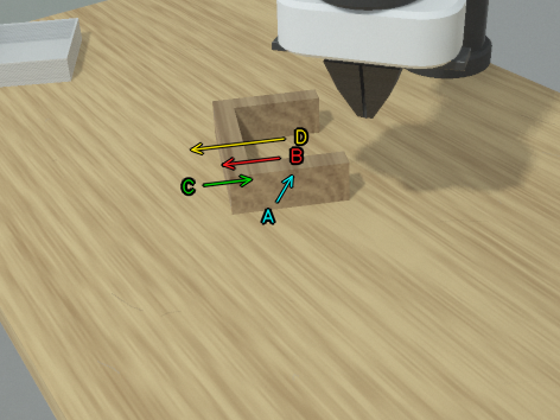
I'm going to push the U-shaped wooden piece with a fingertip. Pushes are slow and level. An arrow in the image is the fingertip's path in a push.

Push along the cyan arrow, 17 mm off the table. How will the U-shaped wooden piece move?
It slides, and turns counterclockwise by about 10° (seen from above).
